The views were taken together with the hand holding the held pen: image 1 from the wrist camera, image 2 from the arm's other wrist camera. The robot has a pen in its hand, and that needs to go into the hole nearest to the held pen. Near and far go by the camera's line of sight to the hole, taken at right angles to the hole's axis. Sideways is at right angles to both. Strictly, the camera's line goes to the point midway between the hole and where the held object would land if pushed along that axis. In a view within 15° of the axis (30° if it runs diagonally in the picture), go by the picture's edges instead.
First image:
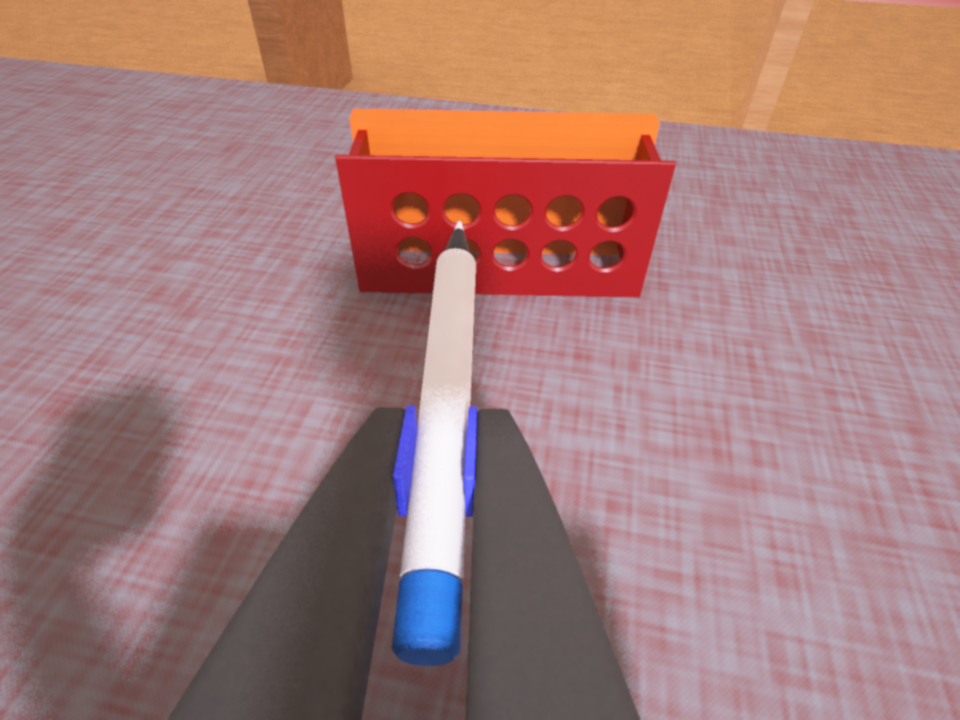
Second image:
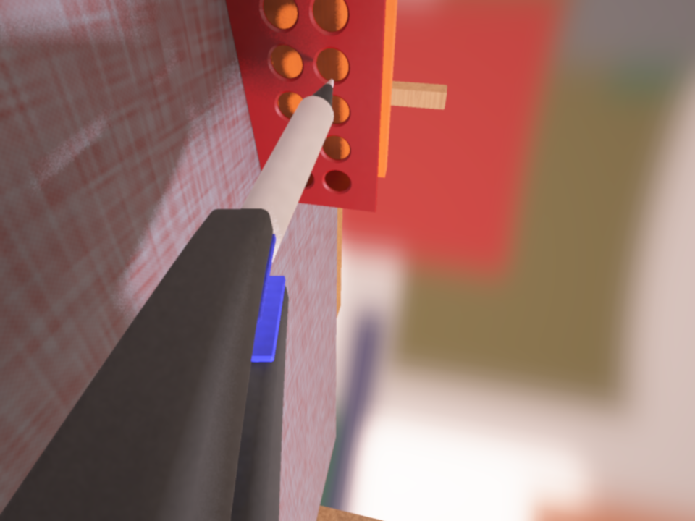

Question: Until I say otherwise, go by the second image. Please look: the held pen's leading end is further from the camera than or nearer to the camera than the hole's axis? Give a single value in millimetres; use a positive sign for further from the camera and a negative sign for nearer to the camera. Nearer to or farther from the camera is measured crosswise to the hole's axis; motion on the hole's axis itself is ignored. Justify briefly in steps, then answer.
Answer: The second image: leading end at [331, 80], hole at [331, 66]
The first image: leading end at [459, 222], hole at [461, 211]
Let g be the gap along the axis, d the offset away from the second image's camera, and s the offset to the right in the second image
s ≈ 2.1 mm
In the second image it looks 3.5 mm out along the axis: 0.45 g + 0.89 d - 0.01 s = 3.5
In the first image it looks -0.4 mm across the axis (right is positive): 0.91 d + 0.41 s = -0.4
Solving: g = 10.6 mm, d = -1.4 mm
=> -1.4
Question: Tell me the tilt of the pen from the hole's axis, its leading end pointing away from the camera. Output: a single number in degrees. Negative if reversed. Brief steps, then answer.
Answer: If it were straight, the pen would be seen about 28° from end-on
It's seen about 28° from end-on
Its back end leans 28 - 28 = 0°
=> 0
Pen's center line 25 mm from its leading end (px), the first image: [455, 274]
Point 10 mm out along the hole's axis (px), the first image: [460, 229]
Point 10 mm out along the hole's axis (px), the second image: [324, 80]
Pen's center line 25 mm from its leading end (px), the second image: [312, 121]
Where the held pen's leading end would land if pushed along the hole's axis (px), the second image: [338, 66]
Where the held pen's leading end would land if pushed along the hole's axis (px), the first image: [461, 204]
